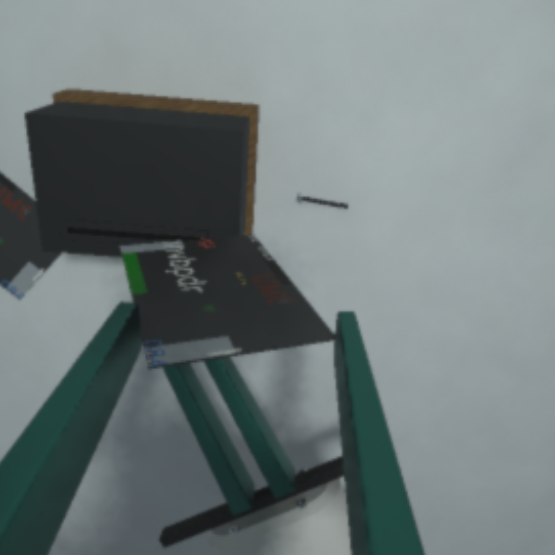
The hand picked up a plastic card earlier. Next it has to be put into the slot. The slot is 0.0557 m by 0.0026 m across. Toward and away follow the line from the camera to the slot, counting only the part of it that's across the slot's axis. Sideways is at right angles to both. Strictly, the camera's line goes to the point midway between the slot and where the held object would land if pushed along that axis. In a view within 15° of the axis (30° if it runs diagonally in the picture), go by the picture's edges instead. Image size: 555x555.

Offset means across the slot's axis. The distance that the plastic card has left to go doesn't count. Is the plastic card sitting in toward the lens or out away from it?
in
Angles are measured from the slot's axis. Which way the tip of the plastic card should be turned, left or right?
It should be turned to the right.
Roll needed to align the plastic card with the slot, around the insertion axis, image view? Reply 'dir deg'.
cw 2
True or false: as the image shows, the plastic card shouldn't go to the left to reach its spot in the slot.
False
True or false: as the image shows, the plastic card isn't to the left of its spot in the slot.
True
